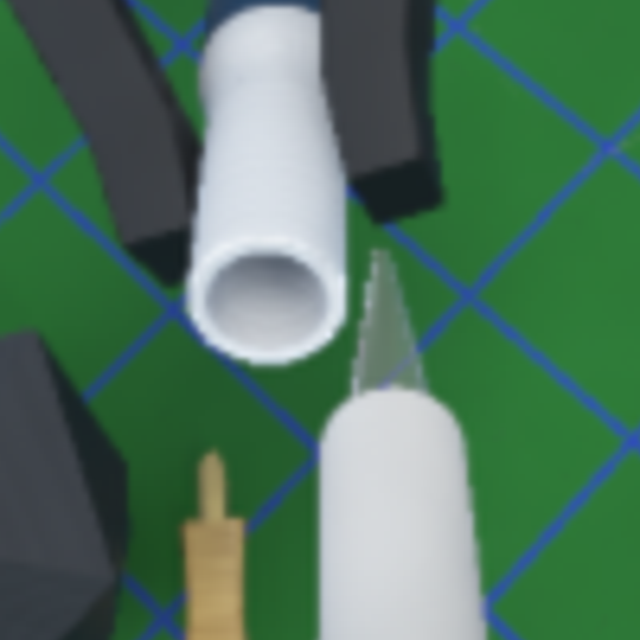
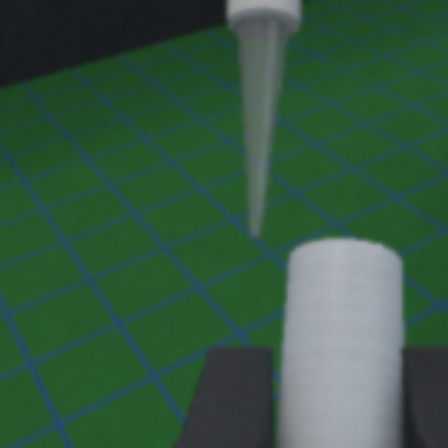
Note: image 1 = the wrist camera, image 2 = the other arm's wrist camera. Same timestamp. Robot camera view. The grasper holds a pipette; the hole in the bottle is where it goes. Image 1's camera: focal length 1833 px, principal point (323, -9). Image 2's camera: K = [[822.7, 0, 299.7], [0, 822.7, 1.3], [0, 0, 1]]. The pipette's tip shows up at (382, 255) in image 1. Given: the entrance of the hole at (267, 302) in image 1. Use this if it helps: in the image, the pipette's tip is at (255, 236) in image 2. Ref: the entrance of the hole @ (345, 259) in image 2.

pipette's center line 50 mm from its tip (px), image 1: (396, 522)
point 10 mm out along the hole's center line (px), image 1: (264, 358)
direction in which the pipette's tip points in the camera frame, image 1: [0.01, -0.33, 0.94]
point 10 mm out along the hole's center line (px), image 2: (347, 203)
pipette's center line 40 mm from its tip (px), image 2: (263, 19)
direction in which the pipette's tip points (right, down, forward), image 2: [-0.01, 0.88, -0.47]
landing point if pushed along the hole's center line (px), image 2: (254, 246)
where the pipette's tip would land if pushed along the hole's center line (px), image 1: (381, 246)
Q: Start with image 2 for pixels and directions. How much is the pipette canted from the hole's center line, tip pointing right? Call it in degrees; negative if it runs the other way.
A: 3
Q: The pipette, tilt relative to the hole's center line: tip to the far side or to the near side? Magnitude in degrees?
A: far side, 9°
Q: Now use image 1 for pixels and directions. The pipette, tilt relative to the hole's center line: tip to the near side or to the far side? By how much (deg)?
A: far side, 9°
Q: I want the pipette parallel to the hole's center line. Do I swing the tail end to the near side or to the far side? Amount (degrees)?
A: far side, 9°
